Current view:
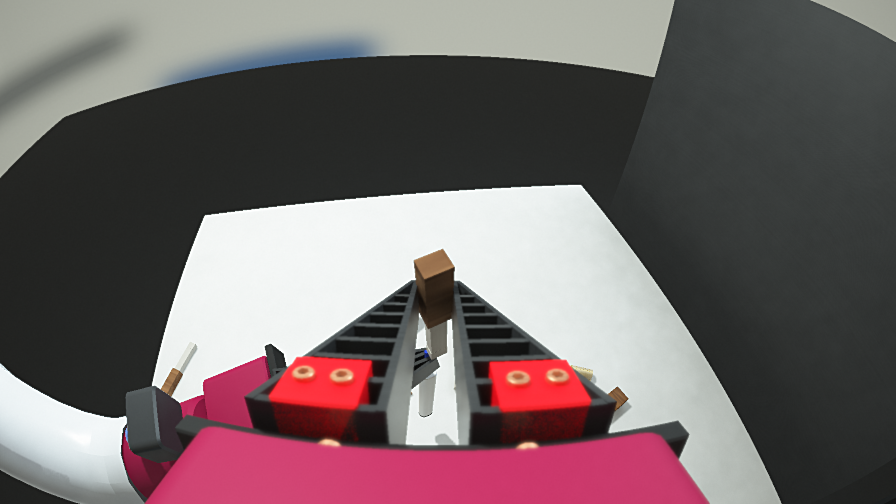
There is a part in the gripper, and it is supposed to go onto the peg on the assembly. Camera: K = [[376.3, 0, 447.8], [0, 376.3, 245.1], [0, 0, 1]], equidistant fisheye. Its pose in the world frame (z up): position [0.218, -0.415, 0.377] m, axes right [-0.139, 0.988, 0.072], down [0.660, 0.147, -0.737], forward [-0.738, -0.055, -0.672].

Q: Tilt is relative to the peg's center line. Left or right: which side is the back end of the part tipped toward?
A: Left
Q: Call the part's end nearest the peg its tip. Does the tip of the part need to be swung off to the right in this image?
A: No.
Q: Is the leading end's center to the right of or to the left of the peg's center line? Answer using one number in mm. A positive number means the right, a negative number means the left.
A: +5
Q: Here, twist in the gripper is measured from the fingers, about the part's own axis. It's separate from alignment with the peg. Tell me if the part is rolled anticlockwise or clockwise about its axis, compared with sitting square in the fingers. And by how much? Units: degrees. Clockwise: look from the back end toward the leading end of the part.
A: anticlockwise, 27.0°
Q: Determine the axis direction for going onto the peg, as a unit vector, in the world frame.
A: [-0.14, -0.01, -0.99]
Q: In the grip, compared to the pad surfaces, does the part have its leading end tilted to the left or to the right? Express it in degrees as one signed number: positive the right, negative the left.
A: +0.6
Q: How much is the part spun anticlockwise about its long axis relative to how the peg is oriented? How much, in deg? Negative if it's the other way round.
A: +2.6
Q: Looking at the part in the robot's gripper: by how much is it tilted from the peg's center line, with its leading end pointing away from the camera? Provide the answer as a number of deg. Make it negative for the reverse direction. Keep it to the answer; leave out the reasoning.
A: +0.8
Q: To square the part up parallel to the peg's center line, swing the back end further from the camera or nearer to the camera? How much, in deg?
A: further, 0.8°
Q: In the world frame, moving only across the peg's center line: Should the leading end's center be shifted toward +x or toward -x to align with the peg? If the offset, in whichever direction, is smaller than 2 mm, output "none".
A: -x
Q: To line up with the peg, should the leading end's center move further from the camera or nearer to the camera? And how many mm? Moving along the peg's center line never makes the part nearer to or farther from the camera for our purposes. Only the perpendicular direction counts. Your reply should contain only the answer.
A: further, 6 mm
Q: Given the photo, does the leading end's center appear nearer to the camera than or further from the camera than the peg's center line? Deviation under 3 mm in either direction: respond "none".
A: nearer
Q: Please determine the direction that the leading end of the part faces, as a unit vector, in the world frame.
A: [-0.15, 0.04, -0.99]
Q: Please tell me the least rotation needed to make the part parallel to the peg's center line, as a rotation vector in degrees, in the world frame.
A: [-3, -1, 0]
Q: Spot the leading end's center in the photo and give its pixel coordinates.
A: [436, 351]
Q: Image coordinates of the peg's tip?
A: [428, 350]
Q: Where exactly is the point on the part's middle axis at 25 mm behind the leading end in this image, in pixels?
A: [436, 332]
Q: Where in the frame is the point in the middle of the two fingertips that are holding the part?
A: [435, 299]
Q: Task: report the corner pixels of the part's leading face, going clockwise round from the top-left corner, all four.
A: [426, 350], [442, 343], [447, 352], [431, 360]
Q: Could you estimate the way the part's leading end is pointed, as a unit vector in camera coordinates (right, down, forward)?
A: [-0.01, 0.63, 0.78]
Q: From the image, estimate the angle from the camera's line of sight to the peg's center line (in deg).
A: 23.8°
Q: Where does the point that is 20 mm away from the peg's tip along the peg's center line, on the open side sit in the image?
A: [429, 336]
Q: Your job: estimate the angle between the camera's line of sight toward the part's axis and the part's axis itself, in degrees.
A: 23.0°
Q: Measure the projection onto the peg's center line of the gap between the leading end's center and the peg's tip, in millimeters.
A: 14 mm
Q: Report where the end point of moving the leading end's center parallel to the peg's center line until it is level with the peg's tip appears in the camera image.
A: [436, 360]
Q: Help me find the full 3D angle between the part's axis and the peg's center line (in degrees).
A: 3.2°
